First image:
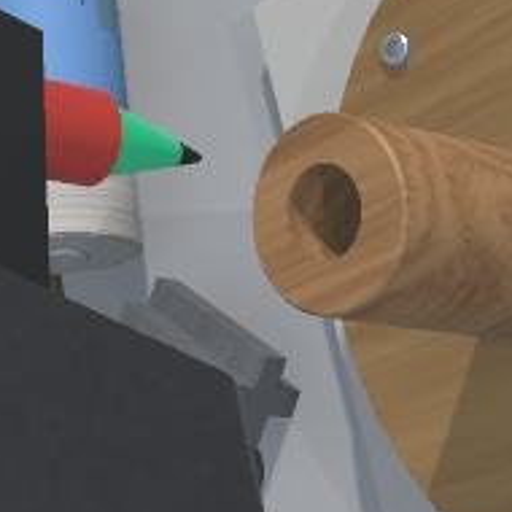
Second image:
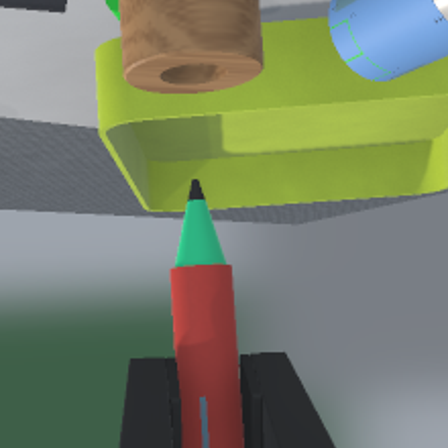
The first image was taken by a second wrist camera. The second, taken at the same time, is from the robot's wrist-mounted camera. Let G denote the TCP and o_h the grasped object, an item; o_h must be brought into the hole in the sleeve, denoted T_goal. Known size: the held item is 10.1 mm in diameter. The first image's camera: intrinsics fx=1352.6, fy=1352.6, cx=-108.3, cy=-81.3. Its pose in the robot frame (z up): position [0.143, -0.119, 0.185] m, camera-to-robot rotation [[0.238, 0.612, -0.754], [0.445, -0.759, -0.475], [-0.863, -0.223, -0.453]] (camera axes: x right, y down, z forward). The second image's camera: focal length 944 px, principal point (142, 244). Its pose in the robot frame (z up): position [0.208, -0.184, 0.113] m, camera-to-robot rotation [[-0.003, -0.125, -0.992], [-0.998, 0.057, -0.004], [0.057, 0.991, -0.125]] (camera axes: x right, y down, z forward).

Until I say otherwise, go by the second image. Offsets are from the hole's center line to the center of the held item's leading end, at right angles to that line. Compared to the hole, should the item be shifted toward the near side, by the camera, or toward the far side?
Toward the near side, 4.5 mm.
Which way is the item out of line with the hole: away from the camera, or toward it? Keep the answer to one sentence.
It is out of line away from the camera.
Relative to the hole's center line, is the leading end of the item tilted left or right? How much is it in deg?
0 degrees
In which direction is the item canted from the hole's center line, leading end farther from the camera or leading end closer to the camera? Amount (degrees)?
0 degrees
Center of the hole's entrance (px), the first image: (322, 212)
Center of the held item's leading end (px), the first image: (198, 157)
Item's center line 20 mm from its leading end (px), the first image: (48, 129)
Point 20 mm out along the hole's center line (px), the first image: (185, 188)
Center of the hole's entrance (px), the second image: (193, 74)
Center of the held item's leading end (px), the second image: (195, 179)
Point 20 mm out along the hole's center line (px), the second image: (201, 196)
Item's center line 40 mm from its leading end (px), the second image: (211, 427)
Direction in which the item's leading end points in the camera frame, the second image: [-0.06, -0.99, 0.12]
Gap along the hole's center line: 16.3 mm
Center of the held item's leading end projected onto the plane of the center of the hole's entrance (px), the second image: (188, 82)
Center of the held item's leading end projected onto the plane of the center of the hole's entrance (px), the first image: (306, 178)
